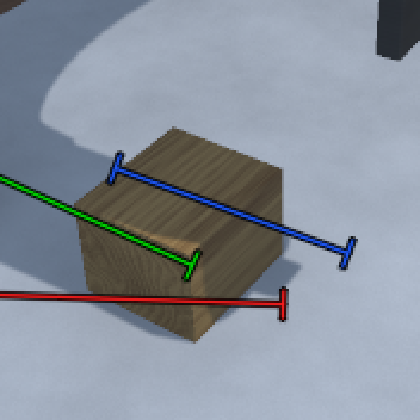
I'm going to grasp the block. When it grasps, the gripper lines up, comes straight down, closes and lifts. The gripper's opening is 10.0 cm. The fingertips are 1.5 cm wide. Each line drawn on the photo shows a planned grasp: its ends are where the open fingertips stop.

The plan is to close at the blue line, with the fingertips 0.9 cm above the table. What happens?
It's held firmly, and lifts cleanly.
